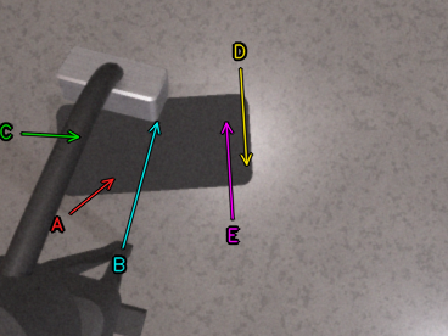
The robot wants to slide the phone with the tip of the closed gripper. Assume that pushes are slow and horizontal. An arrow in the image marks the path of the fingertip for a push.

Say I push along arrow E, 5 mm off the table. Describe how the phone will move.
It slides, and turns counterclockwise by about 30° (seen from above).
